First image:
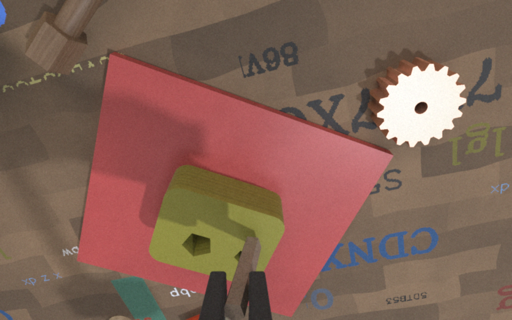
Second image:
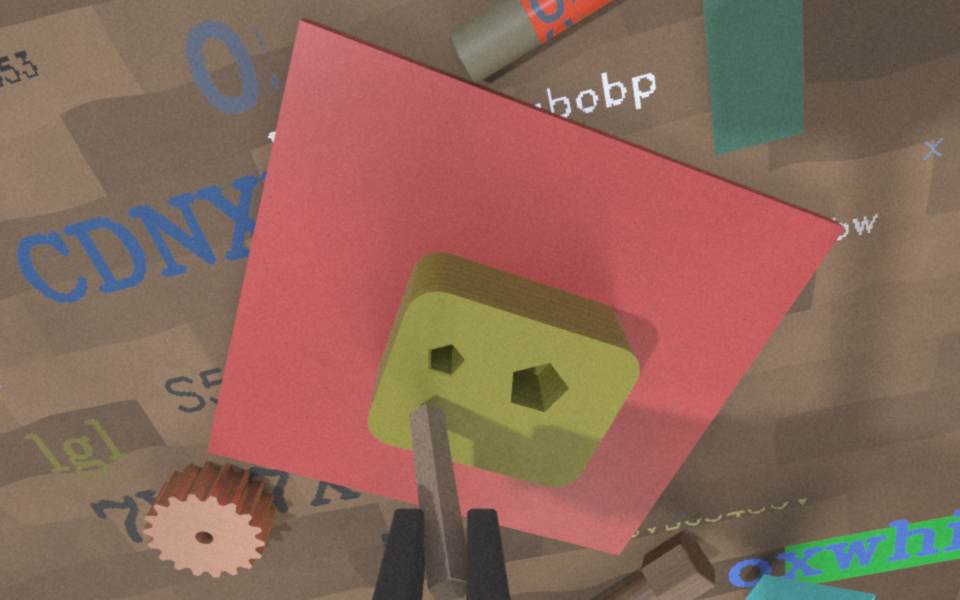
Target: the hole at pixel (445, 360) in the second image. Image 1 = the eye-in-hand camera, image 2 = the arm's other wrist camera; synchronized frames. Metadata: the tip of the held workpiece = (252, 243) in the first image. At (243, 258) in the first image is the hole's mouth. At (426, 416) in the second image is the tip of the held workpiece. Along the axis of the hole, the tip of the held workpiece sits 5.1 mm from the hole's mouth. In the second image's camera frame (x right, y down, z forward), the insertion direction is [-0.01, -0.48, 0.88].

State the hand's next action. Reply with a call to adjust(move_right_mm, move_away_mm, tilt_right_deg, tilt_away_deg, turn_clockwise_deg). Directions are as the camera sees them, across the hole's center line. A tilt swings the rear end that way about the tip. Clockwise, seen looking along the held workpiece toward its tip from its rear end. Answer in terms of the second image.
adjust(4.6, -16.4, -9, -8, 20)
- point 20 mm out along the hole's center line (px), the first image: (241, 283)
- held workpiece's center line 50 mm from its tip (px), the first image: (234, 306)
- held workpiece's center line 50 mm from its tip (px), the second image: (448, 575)
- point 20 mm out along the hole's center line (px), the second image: (444, 403)
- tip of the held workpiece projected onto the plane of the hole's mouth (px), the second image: (427, 405)
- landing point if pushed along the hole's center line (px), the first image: (252, 237)
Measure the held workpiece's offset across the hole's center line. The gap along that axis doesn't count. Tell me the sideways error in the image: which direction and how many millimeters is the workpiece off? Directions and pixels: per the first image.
Right, 5.4 mm
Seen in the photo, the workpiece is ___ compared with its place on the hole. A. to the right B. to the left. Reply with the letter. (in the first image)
A
